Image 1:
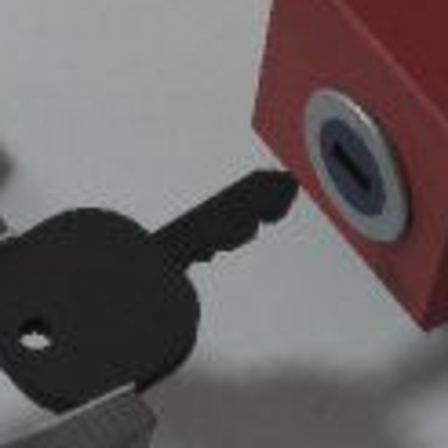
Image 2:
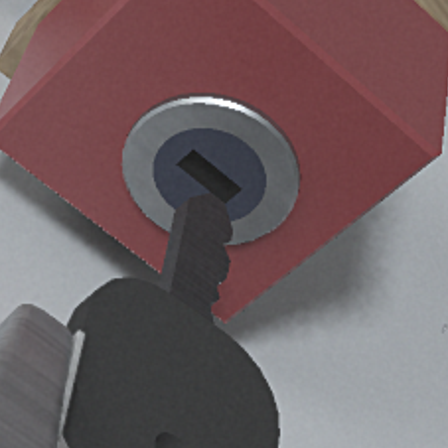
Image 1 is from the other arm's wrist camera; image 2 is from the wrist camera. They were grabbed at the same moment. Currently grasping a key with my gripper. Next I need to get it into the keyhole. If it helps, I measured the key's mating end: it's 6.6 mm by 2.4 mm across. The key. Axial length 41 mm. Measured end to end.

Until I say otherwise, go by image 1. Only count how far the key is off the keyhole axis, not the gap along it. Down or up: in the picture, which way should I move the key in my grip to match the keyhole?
down
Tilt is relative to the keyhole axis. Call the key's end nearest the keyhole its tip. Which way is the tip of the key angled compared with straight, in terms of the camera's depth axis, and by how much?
Away from the camera, 2°
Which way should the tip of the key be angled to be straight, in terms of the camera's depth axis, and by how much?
Toward the camera, 2°
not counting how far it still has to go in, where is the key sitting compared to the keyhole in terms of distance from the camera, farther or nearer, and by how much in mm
nearer, 2 mm
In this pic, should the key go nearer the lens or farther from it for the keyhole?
Farther
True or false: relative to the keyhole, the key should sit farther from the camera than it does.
True
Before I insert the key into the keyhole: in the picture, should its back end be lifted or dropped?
Lifted
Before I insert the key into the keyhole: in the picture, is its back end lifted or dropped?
Dropped
